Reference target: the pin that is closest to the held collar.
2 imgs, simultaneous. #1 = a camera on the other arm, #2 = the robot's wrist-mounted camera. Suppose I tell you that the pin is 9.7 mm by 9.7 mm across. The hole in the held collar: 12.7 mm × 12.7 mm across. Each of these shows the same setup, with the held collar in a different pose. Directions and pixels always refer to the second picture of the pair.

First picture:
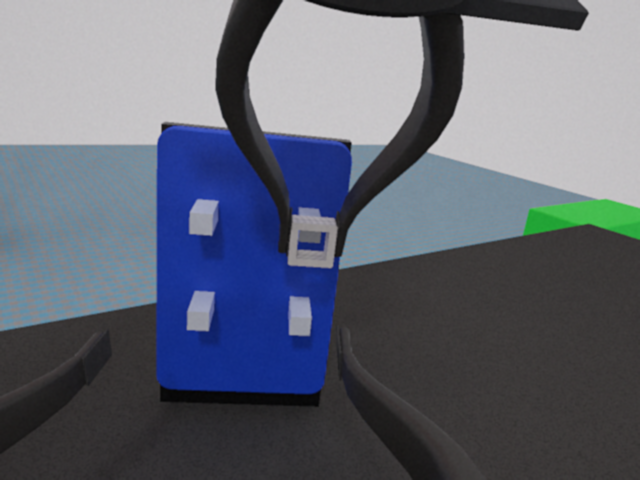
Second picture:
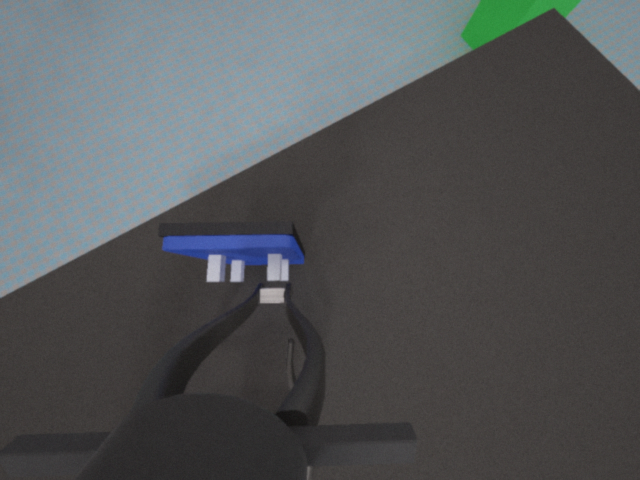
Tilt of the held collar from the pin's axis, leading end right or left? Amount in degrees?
0.0°
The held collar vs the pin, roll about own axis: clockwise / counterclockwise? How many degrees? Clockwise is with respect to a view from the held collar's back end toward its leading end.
0.0°
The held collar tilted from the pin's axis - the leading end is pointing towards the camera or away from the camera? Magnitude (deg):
0.0°

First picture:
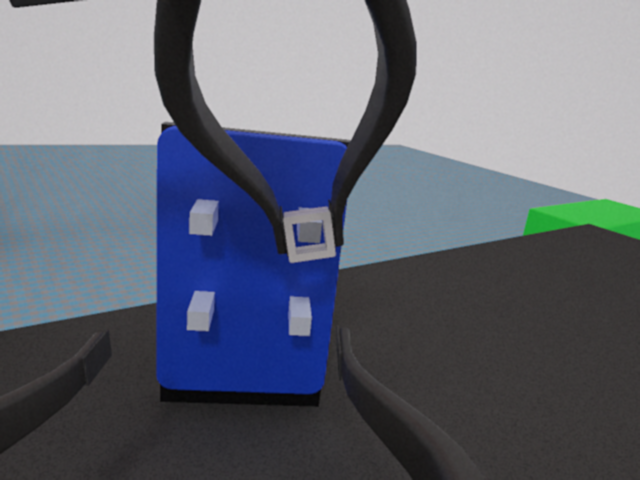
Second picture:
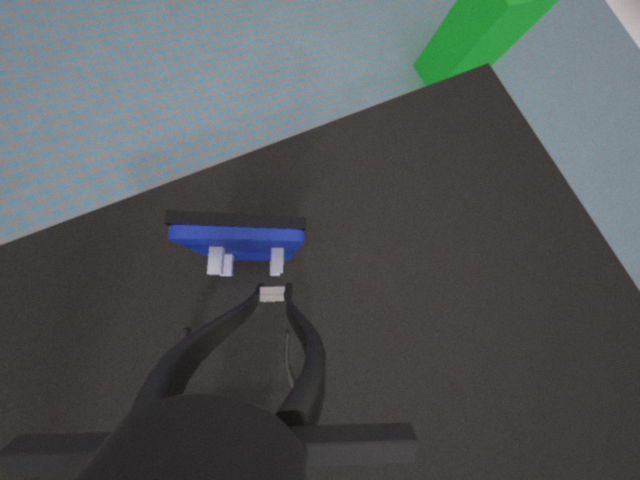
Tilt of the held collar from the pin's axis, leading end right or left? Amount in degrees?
Right, 0.2°
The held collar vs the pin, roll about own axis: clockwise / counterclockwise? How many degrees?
Counterclockwise, 12.7°
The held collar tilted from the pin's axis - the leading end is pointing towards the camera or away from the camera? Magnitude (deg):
Away, 5.4°

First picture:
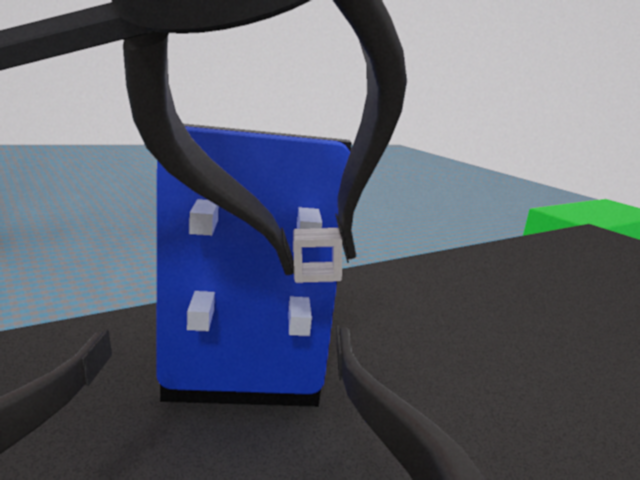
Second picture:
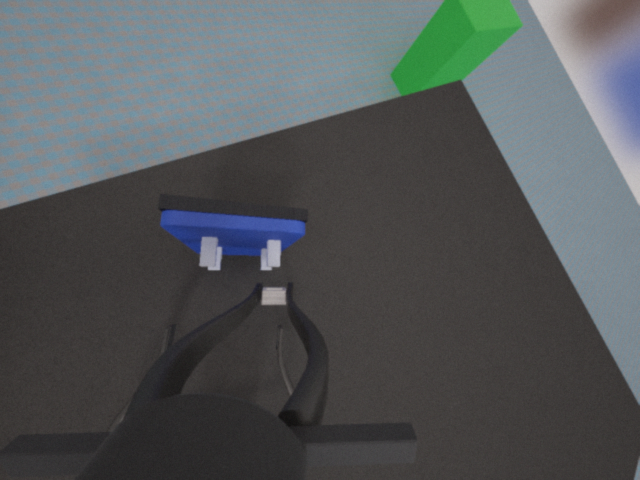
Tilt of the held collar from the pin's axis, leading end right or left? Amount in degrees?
Right, 2.1°
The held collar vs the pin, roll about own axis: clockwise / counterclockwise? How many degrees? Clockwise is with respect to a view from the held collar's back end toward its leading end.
Counterclockwise, 7.0°
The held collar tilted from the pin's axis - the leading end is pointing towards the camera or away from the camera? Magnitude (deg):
Towards, 5.7°

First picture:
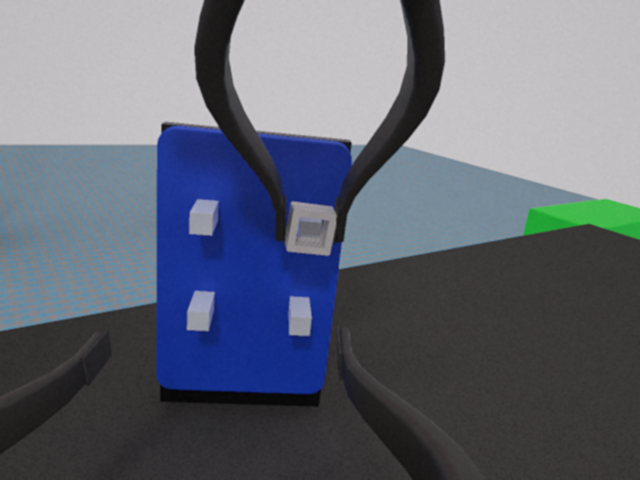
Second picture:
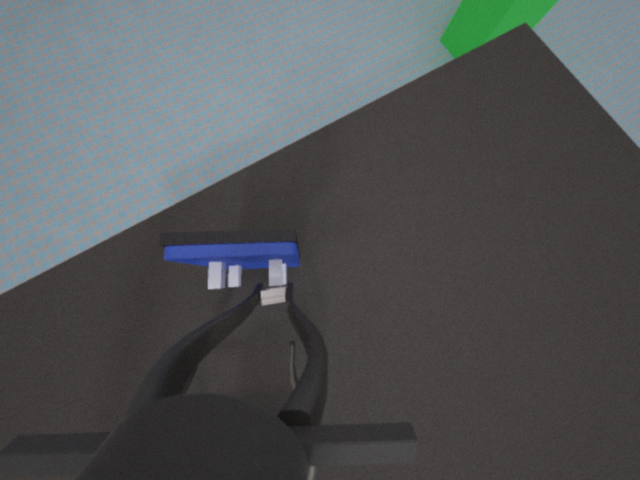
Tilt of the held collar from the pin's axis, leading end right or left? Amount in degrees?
Left, 5.4°
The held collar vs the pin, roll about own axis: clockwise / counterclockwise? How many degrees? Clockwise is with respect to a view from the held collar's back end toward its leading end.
Clockwise, 4.3°
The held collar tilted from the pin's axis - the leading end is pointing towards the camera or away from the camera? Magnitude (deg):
Towards, 1.0°
